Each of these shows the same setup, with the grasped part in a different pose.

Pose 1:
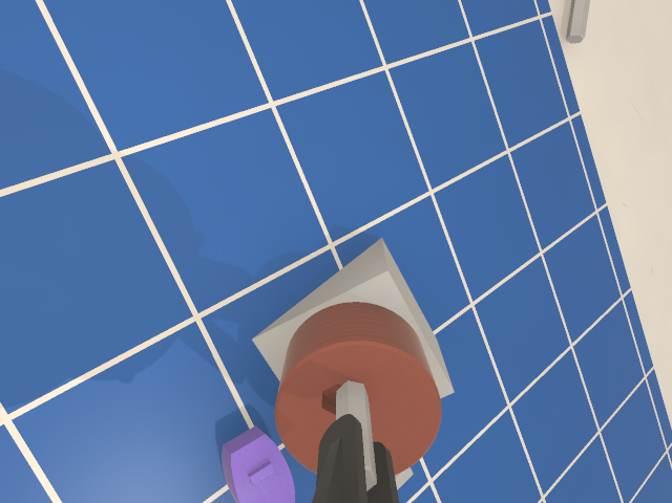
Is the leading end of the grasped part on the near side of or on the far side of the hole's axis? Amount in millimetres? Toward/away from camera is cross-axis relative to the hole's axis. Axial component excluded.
near side, 2.4 mm

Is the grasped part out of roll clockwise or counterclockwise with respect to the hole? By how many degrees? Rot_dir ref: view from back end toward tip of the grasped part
counterclockwise, 19°
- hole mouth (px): (338, 400)
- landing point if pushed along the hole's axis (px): (352, 392)

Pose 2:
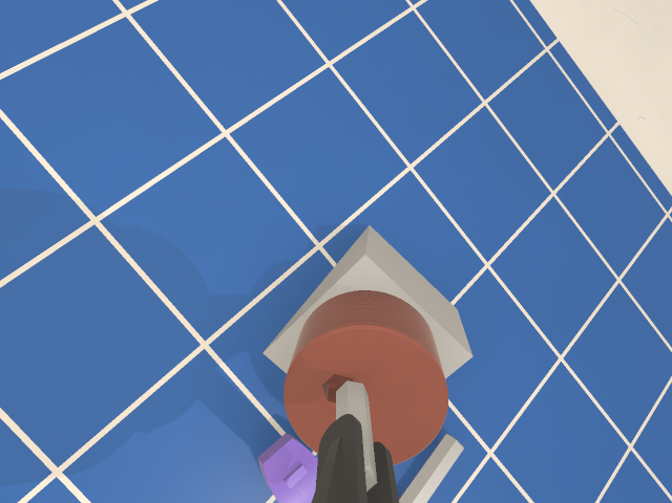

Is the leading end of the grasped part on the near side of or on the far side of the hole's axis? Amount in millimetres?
near side, 1.4 mm

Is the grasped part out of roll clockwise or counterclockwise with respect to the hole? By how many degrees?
counterclockwise, 2°
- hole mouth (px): (339, 389)
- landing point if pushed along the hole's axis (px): (352, 387)

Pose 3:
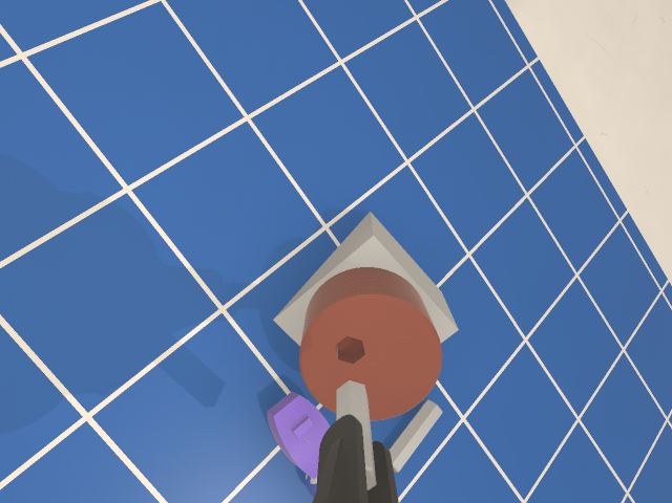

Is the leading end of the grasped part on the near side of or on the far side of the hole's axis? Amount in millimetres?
0.0 mm

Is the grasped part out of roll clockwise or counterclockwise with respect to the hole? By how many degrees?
0°
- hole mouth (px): (350, 350)
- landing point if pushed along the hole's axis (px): (350, 350)

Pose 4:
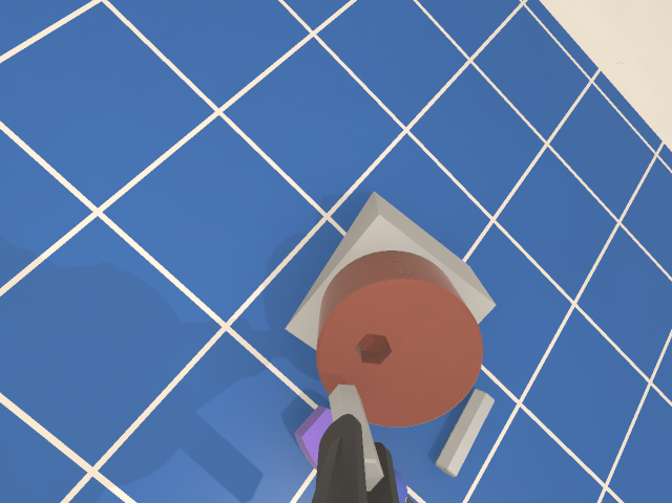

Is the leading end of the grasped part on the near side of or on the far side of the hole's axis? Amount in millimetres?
far side, 11.8 mm

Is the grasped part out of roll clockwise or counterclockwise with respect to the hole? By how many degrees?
clockwise, 1°
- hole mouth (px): (373, 349)
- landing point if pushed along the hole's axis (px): (344, 386)

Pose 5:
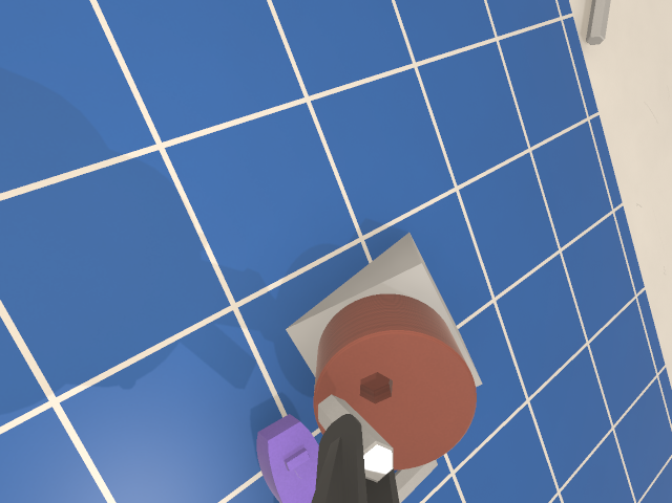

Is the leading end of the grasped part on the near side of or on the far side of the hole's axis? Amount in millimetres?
far side, 2.9 mm

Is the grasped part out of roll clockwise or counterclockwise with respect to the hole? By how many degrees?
counterclockwise, 1°
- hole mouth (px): (376, 388)
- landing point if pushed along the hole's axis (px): (331, 398)

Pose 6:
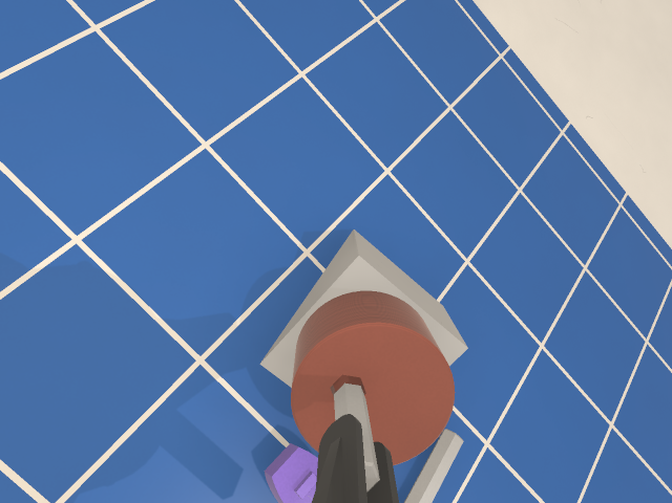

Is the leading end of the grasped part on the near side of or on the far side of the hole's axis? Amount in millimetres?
0.0 mm

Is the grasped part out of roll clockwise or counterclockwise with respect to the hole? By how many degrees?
0°
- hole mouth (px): (348, 390)
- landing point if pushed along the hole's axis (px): (349, 390)

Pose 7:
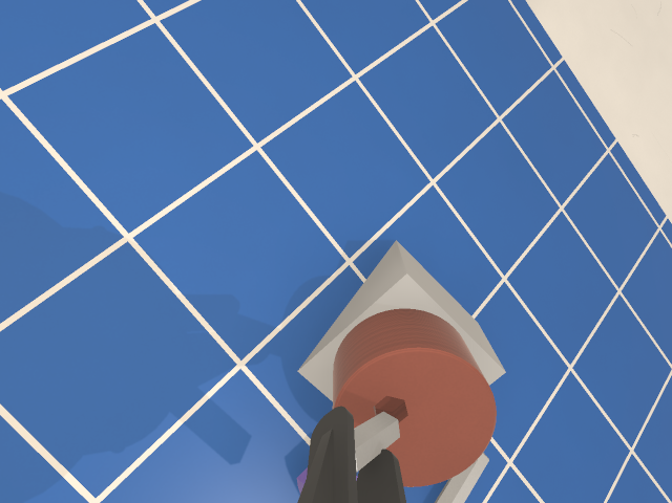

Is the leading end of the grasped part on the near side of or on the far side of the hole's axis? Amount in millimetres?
far side, 1.7 mm

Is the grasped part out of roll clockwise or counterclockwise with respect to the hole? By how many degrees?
clockwise, 3°
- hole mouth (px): (390, 411)
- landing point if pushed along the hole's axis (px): (384, 416)

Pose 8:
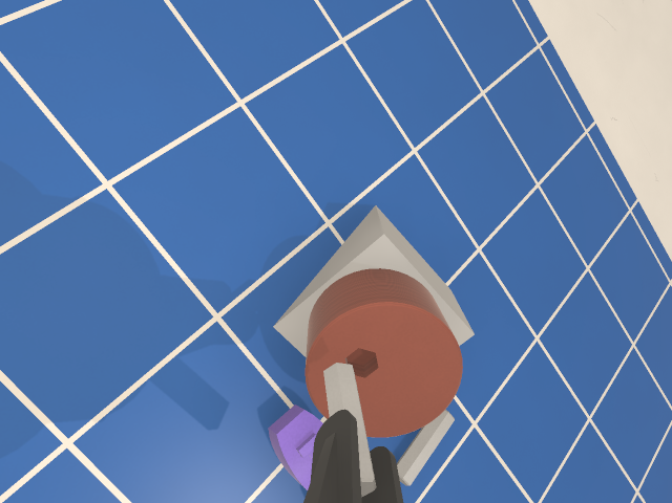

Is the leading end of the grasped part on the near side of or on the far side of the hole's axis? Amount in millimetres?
near side, 5.2 mm

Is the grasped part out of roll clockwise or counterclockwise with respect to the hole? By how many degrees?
0°
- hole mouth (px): (361, 363)
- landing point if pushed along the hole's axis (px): (337, 350)
